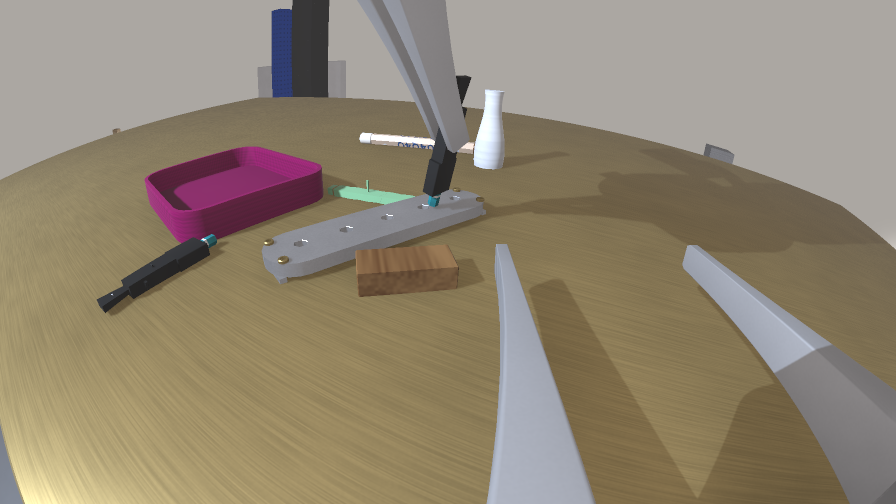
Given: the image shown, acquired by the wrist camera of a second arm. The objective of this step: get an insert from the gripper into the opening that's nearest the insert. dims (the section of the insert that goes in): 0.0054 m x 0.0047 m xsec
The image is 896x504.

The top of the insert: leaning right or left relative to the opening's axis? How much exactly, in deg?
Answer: right, 9 degrees

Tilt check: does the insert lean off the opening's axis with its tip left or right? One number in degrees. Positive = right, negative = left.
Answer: -9

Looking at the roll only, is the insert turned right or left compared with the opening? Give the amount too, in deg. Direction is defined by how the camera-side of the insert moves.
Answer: Unclear from this view: probably between 4 degrees left and 39 degrees right. A closer look or another angle would help.

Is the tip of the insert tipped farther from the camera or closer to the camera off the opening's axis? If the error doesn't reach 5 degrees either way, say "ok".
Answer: farther

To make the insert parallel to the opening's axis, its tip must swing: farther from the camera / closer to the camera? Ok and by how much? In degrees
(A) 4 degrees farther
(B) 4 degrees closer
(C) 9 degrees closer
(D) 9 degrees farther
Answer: C
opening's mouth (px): (423,207)
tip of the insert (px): (432,204)
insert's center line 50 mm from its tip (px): (455,108)
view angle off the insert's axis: 60 degrees
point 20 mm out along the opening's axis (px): (424,168)
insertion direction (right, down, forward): [-0.06, 0.87, 0.48]
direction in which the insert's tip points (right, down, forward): [-0.21, 0.77, 0.60]
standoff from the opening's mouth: 1.9 mm
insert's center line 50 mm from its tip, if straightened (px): (437,102)
